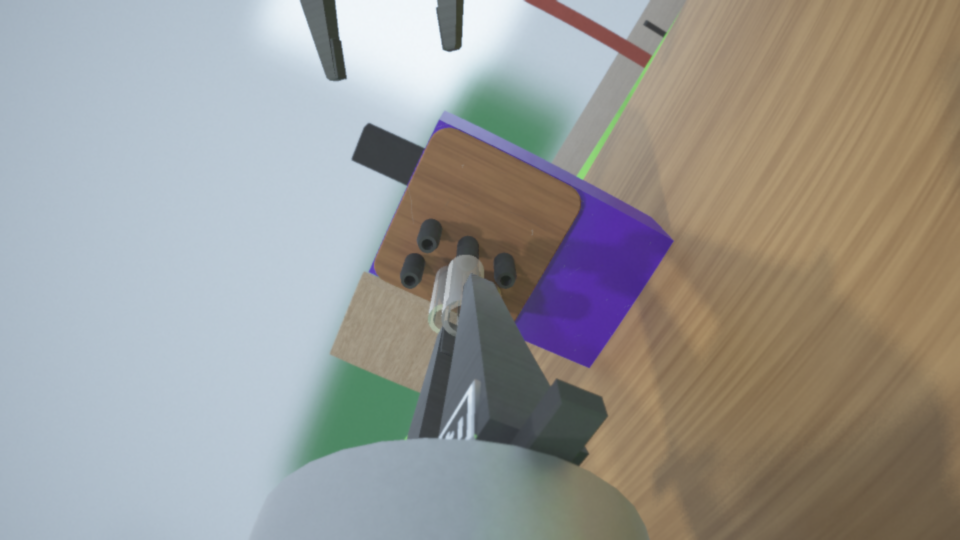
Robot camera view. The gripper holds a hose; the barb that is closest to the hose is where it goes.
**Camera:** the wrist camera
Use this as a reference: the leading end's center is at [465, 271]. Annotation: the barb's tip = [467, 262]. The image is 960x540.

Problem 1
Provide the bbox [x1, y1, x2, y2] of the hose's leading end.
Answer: [448, 254, 483, 287]
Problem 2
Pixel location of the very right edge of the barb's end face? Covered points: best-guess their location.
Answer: [476, 263]
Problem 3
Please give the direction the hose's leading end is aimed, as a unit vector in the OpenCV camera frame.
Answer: [0.00, -0.40, 0.92]
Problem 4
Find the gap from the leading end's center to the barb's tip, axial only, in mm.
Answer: 13.6 mm
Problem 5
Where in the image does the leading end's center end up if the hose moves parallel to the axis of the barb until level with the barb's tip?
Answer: [466, 259]
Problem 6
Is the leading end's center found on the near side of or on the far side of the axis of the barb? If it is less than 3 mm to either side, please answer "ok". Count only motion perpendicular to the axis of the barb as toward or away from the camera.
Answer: ok
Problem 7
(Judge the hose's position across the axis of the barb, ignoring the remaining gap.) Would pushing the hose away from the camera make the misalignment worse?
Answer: No
